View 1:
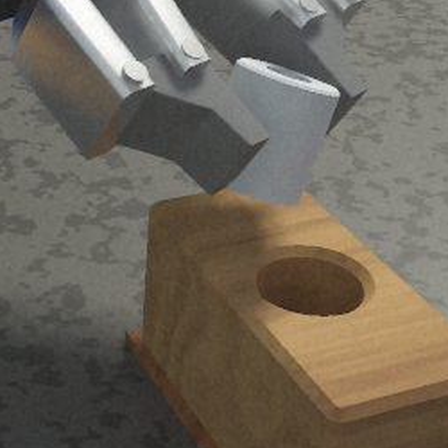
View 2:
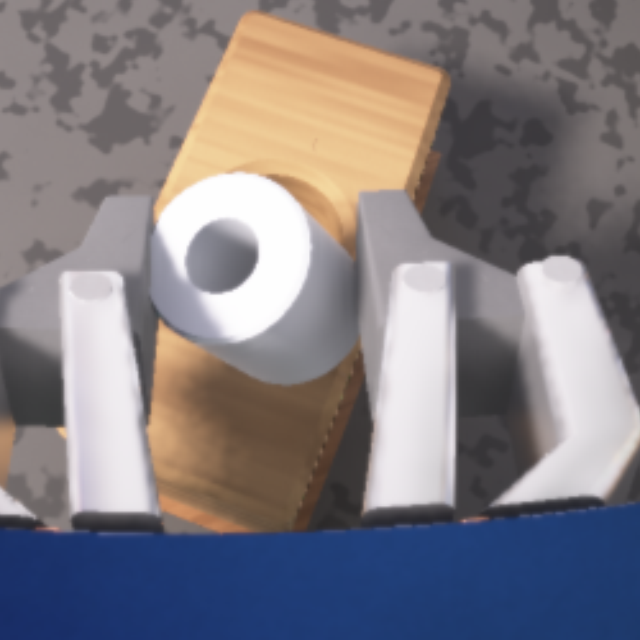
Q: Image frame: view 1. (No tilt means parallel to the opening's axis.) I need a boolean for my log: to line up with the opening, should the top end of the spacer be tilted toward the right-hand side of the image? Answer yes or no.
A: no
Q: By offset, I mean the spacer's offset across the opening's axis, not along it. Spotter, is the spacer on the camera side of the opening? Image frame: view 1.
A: No
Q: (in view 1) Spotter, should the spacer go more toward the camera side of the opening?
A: Yes
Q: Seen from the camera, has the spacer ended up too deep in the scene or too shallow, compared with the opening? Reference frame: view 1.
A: Too deep
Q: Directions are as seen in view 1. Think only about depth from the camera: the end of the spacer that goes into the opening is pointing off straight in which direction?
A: Toward the camera
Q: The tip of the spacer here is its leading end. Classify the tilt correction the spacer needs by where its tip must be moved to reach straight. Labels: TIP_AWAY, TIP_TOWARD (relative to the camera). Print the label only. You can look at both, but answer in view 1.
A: TIP_AWAY
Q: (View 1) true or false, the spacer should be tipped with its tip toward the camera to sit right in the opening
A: false
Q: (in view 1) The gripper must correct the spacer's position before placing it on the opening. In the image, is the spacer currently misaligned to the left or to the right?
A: To the left
